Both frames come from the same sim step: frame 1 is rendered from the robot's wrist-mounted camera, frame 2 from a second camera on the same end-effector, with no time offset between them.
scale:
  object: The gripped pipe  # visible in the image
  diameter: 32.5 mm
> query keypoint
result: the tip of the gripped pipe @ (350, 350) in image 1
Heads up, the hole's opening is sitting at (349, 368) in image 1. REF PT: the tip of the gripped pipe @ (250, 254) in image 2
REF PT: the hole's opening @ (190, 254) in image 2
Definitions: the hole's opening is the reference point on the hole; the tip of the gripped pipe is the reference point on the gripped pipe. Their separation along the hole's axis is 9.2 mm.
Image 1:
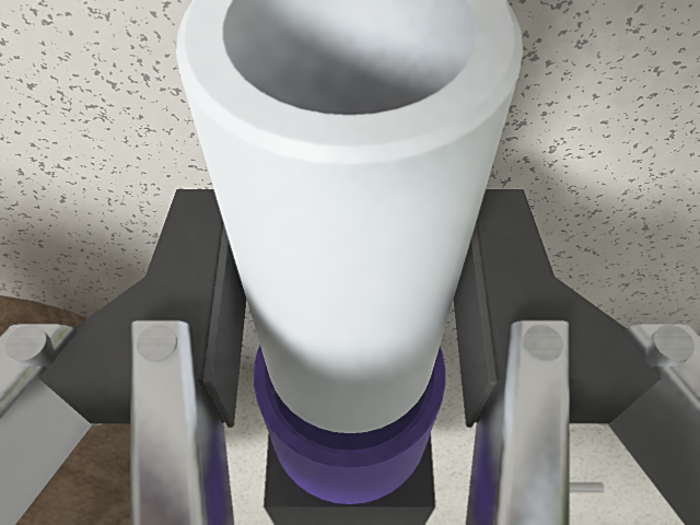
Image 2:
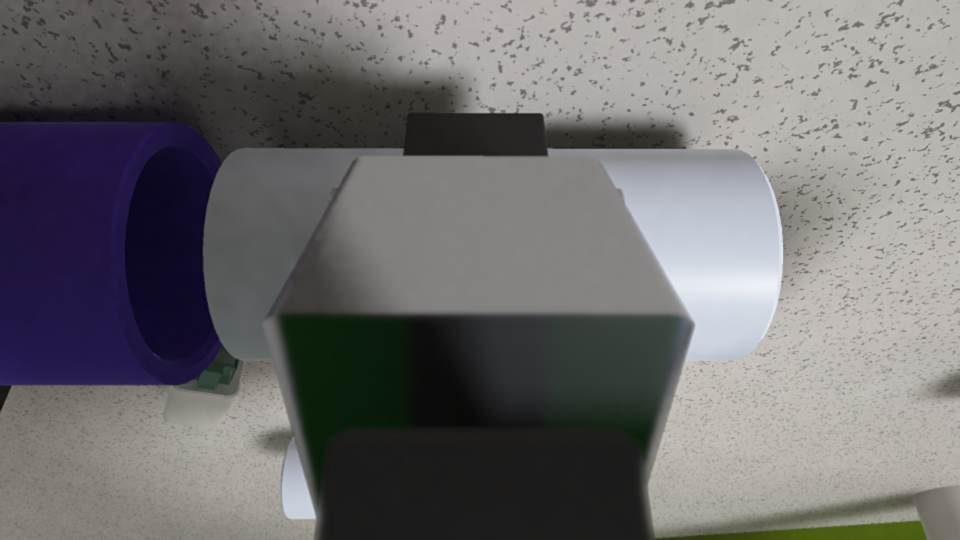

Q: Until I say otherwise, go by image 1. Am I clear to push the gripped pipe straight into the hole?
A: Yes. It's lined up and straight, so push it straight in.
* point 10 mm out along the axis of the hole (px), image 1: (349, 348)
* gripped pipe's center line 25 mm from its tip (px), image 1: (350, 287)
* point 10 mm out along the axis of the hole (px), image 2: (255, 254)
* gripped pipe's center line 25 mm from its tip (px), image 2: (411, 254)
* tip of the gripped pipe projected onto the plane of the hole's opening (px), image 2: (191, 254)
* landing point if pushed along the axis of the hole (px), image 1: (350, 368)
